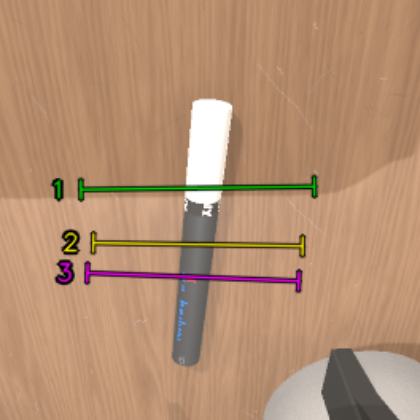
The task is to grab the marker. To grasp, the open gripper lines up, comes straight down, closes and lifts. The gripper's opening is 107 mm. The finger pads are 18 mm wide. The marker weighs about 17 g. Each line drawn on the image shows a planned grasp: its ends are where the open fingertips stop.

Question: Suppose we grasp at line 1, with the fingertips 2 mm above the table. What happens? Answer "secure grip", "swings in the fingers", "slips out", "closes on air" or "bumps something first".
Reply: secure grip
